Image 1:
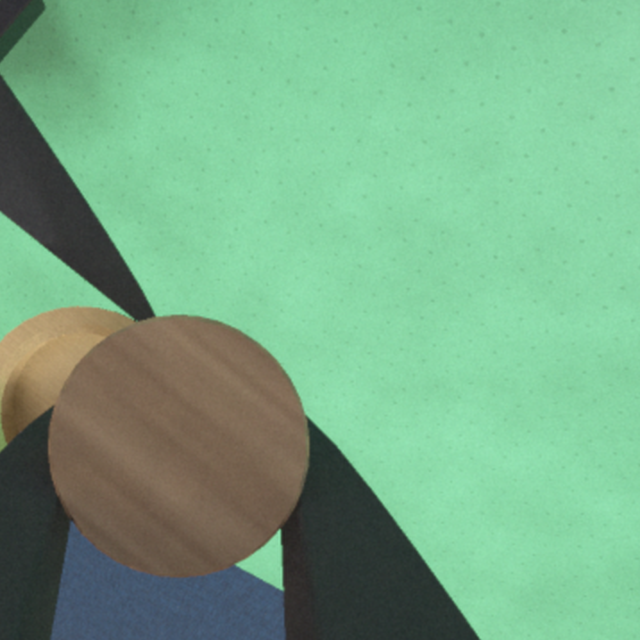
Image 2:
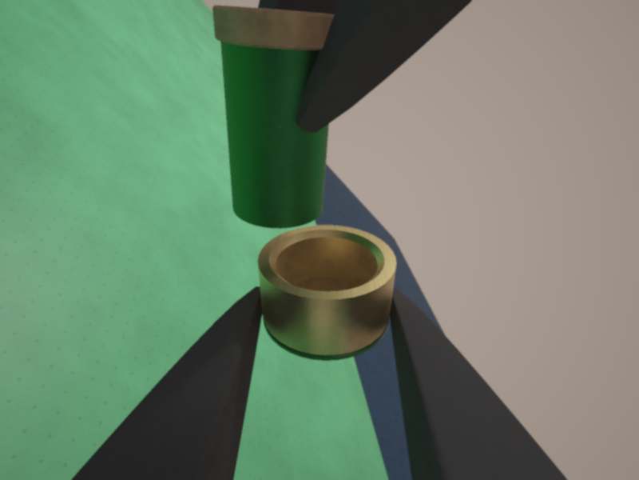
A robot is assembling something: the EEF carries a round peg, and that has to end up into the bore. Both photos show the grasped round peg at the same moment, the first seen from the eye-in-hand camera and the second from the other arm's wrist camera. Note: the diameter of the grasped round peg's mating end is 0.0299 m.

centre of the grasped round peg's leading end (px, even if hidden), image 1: [186, 396]
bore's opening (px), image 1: [79, 412]
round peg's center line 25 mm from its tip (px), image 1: [183, 413]
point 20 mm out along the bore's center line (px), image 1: [71, 426]
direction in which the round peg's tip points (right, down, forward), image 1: [0.01, 0.02, 1.00]
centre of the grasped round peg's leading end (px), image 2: [278, 205]
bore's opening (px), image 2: [326, 256]
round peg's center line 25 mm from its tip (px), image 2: [278, 131]
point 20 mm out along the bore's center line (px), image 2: [328, 197]
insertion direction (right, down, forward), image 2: [-0.01, 0.87, 0.49]
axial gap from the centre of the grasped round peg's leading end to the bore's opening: 11.0 mm
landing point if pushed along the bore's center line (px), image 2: [279, 234]
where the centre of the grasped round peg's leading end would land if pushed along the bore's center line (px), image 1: [183, 390]

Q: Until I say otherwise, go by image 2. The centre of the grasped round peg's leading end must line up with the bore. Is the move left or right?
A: right

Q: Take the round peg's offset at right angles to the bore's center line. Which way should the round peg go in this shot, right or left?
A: It should go right.

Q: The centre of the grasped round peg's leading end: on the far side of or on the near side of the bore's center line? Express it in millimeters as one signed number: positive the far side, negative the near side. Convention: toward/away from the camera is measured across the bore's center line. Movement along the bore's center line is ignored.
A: 15.1

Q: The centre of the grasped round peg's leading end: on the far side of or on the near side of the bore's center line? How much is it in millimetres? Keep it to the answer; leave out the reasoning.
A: 15.1 mm to the far side

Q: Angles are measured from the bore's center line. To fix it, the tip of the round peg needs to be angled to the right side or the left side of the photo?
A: It needs to be angled to the right side.

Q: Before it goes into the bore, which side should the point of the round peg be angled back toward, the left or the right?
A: It should be angled back toward the right.

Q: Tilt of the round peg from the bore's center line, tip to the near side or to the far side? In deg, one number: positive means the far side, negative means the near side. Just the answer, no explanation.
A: 3

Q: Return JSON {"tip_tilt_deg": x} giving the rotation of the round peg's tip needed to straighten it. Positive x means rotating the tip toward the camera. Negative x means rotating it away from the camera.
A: {"tip_tilt_deg": 3}

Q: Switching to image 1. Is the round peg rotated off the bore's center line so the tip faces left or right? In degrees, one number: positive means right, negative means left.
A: 4

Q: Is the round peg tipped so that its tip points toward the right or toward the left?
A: Its tip points toward the right.
